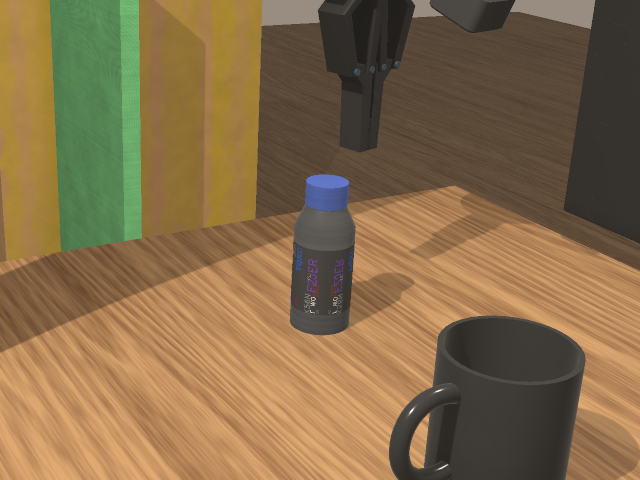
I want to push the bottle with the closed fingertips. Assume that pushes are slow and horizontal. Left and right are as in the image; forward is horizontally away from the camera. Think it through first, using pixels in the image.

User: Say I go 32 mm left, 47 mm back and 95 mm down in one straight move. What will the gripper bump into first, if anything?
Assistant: Path of the gripper's tip: (358, 146) to (303, 299)
Height above the table: 112 mm to 17 mm
After 43 mm, a finger hits the bottle at (338, 211).
Answer: The bottle
